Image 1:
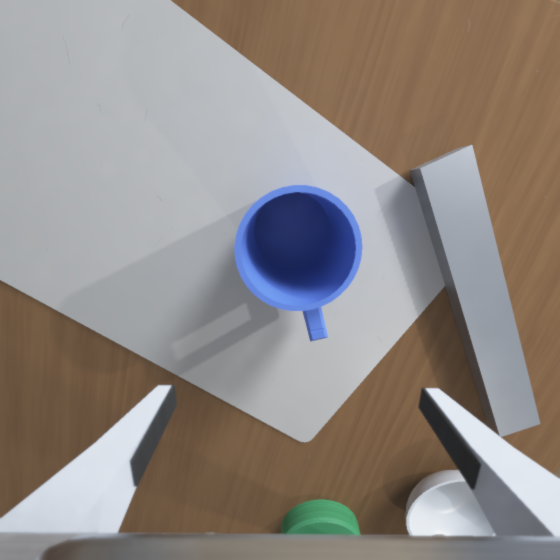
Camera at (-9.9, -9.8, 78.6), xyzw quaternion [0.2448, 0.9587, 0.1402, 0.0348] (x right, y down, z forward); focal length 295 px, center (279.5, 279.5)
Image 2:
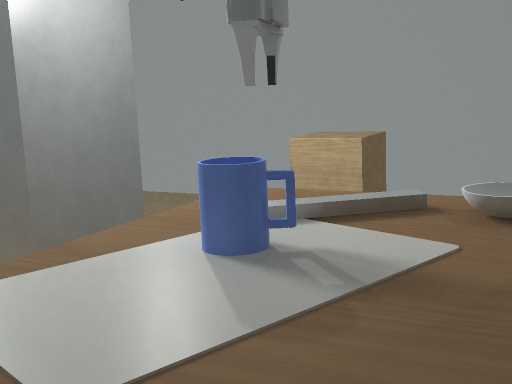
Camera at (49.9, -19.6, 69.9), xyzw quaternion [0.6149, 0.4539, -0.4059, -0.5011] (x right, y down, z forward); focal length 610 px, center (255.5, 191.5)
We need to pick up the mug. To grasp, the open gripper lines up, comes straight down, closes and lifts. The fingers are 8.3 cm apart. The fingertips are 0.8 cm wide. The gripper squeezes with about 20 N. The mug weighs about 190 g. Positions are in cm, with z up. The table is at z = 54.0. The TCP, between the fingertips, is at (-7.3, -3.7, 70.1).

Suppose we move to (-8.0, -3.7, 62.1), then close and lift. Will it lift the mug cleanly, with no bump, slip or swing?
No

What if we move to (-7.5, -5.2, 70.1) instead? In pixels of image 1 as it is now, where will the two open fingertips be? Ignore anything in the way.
(154, 357) and (408, 360)

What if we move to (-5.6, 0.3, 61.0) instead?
(233, 360) and (356, 361)

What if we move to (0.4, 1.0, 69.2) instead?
(98, 529) and (285, 530)

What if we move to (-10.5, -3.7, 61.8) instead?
(268, 280) and (407, 281)
